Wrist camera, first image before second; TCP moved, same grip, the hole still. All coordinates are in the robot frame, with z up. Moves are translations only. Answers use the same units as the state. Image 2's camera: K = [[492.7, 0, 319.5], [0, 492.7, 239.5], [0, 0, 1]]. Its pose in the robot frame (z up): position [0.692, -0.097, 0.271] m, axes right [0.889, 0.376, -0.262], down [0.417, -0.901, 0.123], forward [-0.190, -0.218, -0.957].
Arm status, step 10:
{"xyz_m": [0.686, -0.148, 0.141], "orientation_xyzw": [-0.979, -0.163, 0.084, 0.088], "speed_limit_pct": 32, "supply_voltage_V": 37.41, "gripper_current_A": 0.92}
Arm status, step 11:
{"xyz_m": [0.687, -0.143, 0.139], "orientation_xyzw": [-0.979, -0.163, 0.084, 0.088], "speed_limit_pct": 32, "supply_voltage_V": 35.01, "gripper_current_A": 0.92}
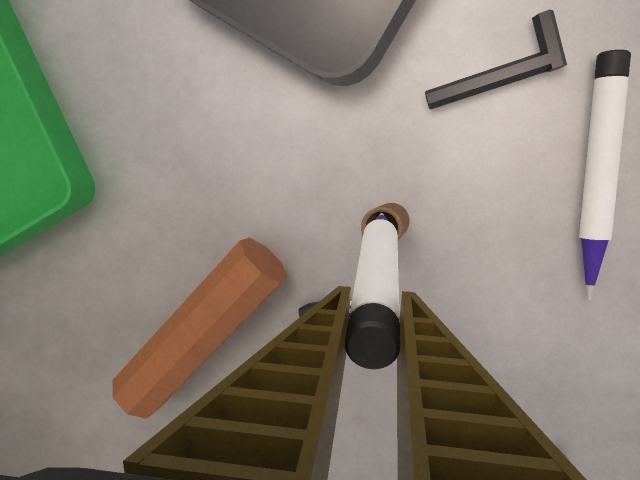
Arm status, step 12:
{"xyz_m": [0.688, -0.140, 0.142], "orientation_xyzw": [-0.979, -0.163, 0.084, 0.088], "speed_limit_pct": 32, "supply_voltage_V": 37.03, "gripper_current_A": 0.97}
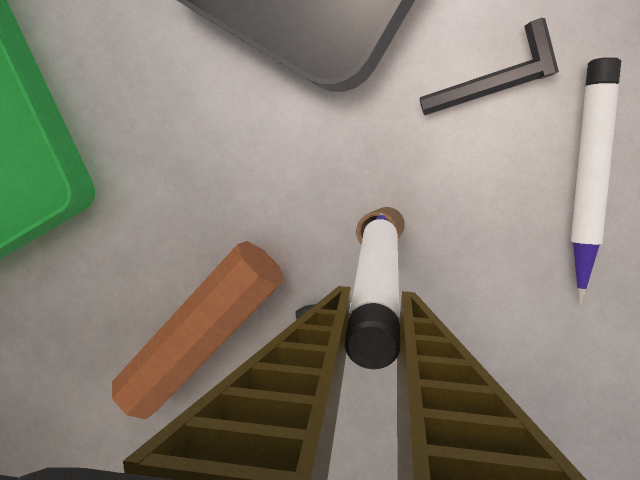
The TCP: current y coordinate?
-0.140 m
